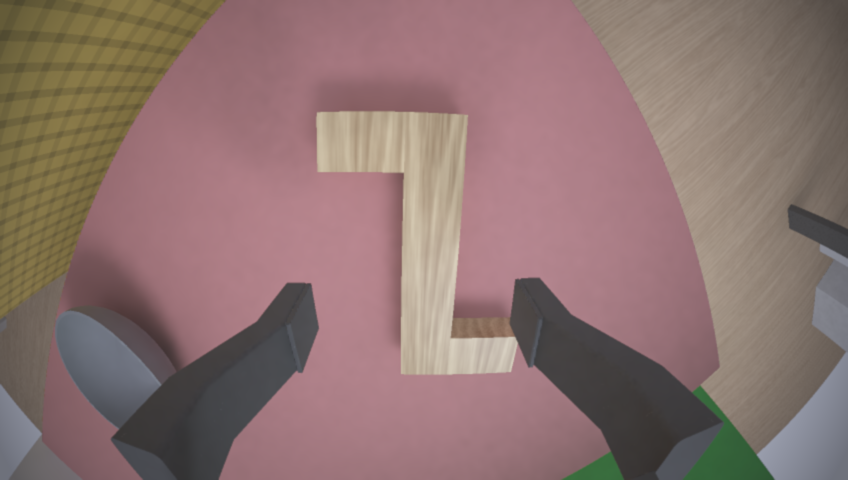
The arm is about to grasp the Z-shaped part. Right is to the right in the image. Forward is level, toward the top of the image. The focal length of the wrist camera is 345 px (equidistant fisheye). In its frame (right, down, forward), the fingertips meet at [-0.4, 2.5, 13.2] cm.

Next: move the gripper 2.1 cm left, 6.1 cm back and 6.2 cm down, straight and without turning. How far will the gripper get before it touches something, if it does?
About 7.0 cm
